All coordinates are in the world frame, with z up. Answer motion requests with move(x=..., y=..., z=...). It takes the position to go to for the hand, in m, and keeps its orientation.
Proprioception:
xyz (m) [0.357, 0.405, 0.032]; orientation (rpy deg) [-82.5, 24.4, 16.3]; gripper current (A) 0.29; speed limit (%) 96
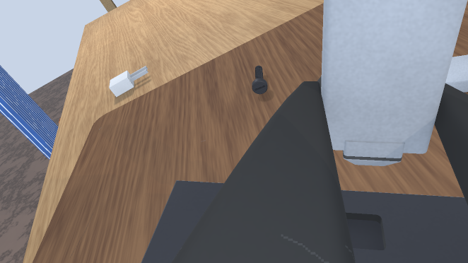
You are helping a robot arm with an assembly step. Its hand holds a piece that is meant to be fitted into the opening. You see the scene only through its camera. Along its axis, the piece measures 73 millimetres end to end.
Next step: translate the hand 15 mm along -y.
move(x=0.357, y=0.390, z=0.032)
